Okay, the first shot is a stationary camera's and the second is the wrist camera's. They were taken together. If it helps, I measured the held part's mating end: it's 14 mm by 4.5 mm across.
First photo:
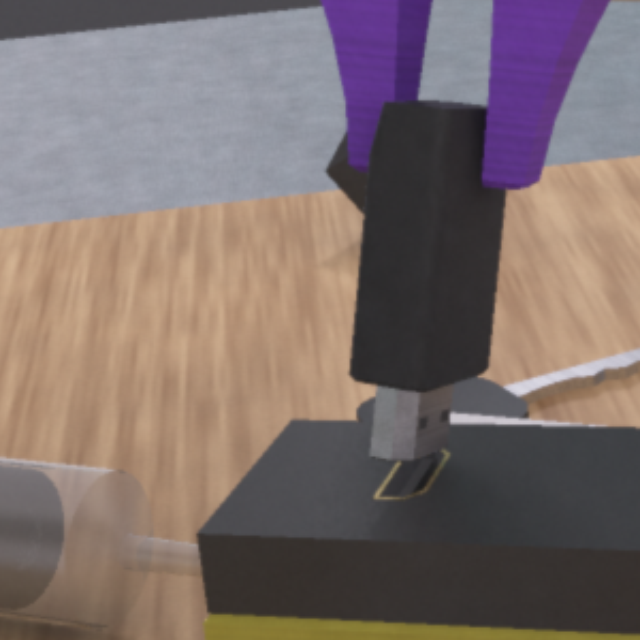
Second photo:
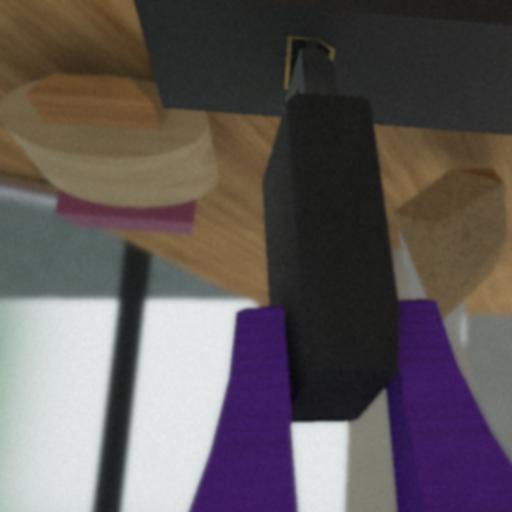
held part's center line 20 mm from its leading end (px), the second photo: (320, 222)
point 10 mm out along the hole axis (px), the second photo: (303, 139)
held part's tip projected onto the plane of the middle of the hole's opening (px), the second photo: (308, 65)
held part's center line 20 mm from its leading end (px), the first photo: (429, 283)
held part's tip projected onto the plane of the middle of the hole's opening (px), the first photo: (414, 471)
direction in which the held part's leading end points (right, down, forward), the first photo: [-0.10, 0.99, 0.13]
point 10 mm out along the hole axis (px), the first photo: (407, 392)
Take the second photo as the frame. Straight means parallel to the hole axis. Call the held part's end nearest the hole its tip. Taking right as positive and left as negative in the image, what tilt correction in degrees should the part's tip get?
7°
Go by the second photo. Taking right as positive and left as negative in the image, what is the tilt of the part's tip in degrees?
-7°
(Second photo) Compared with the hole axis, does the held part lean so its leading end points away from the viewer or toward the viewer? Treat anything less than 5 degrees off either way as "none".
away
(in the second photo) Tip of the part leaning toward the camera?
No
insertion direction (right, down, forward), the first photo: [0.08, 0.94, 0.32]
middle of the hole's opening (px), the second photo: (308, 66)
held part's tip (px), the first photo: (412, 452)
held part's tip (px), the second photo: (307, 84)
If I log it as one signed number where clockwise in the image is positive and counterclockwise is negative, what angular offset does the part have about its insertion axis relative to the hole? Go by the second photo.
9°
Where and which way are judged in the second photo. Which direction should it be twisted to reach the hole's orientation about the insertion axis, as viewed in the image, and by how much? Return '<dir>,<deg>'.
counterclockwise,9
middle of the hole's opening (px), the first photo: (415, 471)
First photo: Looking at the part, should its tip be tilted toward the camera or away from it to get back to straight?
away
